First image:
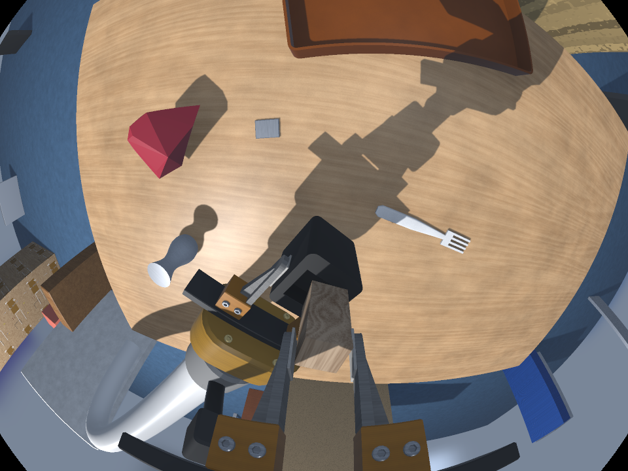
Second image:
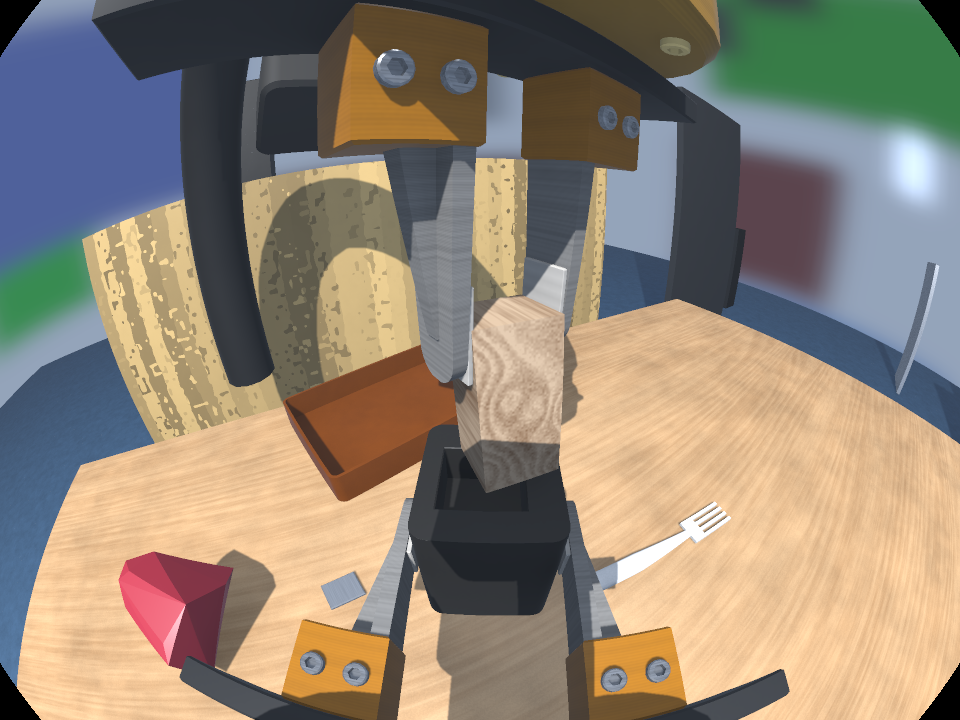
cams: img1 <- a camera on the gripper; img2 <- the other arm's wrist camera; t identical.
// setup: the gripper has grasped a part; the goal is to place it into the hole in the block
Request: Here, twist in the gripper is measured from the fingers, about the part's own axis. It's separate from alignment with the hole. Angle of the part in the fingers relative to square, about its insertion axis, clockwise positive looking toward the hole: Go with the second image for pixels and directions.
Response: +17.0°
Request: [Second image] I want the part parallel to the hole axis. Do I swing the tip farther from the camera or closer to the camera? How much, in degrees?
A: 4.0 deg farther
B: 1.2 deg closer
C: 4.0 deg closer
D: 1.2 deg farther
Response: A
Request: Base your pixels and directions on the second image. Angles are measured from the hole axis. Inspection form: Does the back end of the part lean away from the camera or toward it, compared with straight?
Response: The back end leans 4.0° away from the camera.
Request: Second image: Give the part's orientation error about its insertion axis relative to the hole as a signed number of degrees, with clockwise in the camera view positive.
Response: -22.2°
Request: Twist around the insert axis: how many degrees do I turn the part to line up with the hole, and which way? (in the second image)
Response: 22.2°, clockwise
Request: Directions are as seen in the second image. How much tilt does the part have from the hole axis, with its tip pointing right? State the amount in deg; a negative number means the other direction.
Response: 4.1
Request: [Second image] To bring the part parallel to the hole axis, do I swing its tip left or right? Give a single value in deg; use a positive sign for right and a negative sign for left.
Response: -4.1
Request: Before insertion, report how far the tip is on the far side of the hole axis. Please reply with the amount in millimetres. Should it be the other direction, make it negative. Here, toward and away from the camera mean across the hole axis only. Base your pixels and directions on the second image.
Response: 3
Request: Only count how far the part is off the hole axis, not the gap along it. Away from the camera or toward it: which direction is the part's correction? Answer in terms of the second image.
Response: Toward the camera.
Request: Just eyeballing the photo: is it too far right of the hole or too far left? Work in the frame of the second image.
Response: It's too far right.
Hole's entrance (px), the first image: (311, 292)
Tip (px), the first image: (324, 299)
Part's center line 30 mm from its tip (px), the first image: (322, 349)
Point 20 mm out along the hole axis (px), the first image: (308, 325)
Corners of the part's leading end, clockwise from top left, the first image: (312, 280), (347, 289), (335, 315), (302, 307)
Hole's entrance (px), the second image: (482, 476)
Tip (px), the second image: (507, 458)
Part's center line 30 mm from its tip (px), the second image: (501, 328)
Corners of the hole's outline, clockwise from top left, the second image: (444, 447), (522, 449), (527, 510), (434, 508)
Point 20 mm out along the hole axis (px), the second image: (482, 403)
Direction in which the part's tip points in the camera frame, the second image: [0.07, 0.91, 0.40]
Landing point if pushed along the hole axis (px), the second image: (506, 467)
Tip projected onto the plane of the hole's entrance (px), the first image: (324, 294)
